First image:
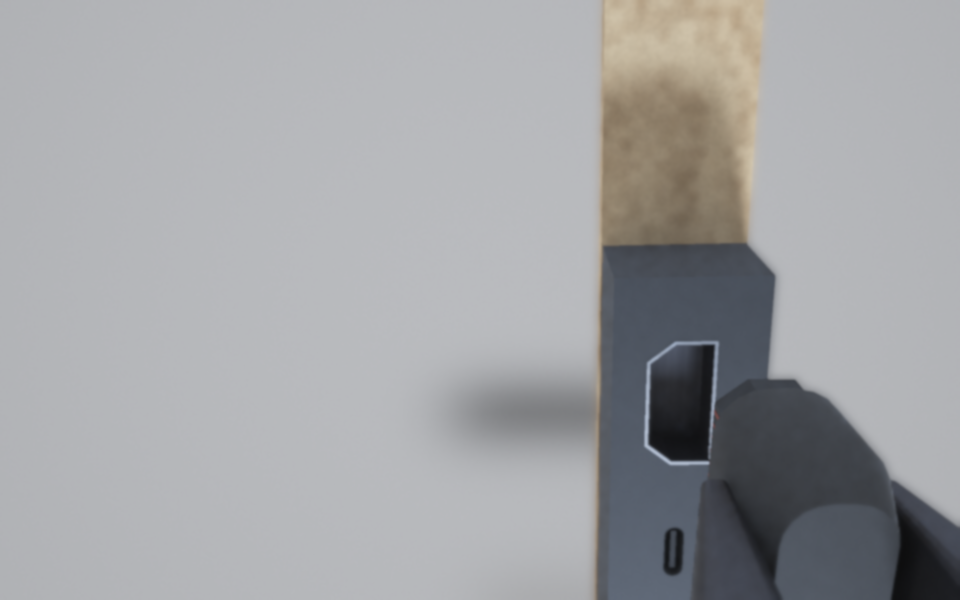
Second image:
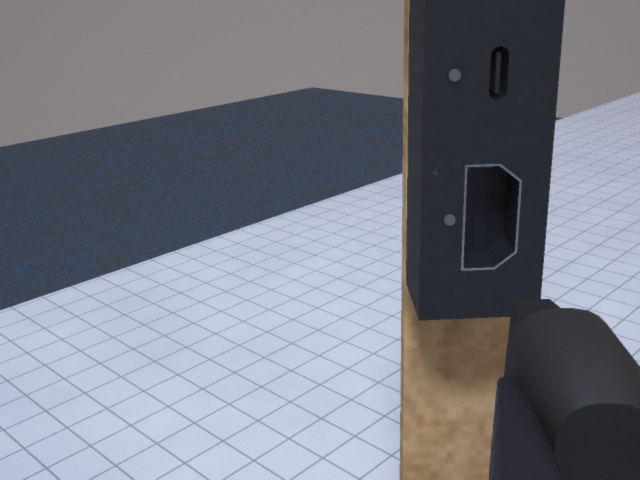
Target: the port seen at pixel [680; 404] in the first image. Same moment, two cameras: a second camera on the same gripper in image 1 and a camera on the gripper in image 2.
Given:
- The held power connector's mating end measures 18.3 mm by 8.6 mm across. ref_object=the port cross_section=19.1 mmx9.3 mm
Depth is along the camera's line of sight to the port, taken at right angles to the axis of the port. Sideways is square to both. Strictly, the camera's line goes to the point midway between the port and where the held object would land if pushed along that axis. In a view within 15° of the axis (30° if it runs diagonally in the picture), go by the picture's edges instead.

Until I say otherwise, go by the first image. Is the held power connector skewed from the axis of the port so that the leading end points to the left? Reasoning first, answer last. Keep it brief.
Leading end at (747, 453)
20 mm back along its center line: (809, 558)
If it were straight, that would be at (800, 558)
The difference has a component of 8.5 px to the right
At about 11.21 px/mm, that's 8.5 / 11.21 = 0.8 mm
Its rear end leans asin(0.8 / 20) = 2° that way, so its leading end points to the left
So: Yes
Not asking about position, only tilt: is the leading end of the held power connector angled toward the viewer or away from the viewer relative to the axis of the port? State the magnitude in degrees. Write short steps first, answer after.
If it were straight, the held power connector would be seen about 31° from end-on
It's seen about 32° from end-on
Its rear end leans 32 - 31 = 1° away from the viewer, so its leading end points toward the viewer
So: Toward, 1°
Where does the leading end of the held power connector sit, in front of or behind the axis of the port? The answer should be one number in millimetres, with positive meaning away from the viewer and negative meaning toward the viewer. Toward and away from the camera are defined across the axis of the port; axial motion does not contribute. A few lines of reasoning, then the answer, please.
The first image: leading end at (747, 453), port at (680, 404)
The second image: leading end at (536, 357), port at (491, 218)
Let g be the gap along the axis, d the offset away from the first image's camera, and s the offset to the right in the first image
s ≈ 5.1 mm
In the first image it looks 7.6 mm out along the axis: 0.45 g + 0.89 d - 0.04 s = 7.6
In the second image it looks 19.5 mm out along the axis: 0.4 g - 0.89 d - 0.21 s = 19.5
Solving: g = 33.4 mm, d = -8.1 mm
So: -8.1
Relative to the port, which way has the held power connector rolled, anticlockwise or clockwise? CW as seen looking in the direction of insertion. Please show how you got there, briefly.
Across its leading end, its midline runs from (709, 453) to (785, 453)
Matched to the port, that would run from (709, 454) to (785, 452)
So it's rolled about 2° clockwise
So: Clockwise
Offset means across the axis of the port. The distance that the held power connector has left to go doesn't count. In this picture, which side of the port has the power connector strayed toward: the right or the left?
It has strayed toward the right.
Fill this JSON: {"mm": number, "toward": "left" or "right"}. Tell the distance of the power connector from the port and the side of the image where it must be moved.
{"mm": 5.1, "toward": "left"}
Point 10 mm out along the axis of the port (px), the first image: (692, 435)
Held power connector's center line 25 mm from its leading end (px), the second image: (596, 470)
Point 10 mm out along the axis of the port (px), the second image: (506, 237)
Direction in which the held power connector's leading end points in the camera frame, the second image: [0.01, -0.35, 0.94]
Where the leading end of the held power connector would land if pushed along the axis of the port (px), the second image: (481, 267)
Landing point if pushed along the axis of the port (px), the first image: (692, 344)
